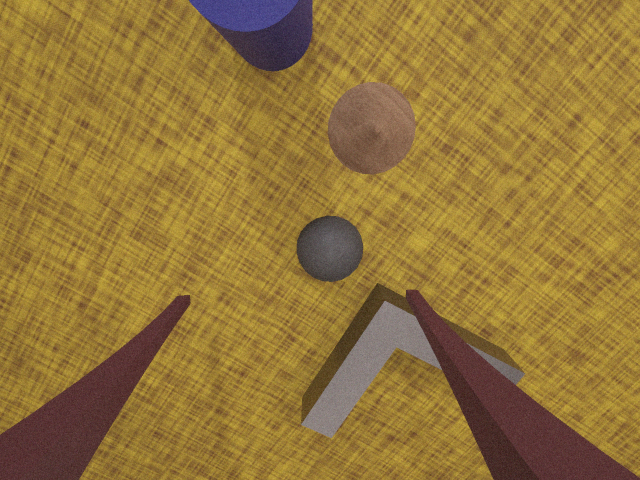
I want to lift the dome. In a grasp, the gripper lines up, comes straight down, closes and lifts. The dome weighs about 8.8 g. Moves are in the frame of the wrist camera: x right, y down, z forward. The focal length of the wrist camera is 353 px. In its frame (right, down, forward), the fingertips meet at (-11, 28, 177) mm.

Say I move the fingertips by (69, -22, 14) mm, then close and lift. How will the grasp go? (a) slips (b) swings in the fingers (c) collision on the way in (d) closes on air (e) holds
c

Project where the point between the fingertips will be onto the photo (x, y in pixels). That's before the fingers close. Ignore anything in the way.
(427, 251)

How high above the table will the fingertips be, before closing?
13 mm

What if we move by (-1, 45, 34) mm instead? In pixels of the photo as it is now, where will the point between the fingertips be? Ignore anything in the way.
(300, 361)

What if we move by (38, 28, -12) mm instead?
(378, 359)

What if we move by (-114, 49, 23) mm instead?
(99, 375)

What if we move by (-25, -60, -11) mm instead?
(242, 171)

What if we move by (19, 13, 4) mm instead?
(335, 319)

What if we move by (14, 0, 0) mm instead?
(325, 296)
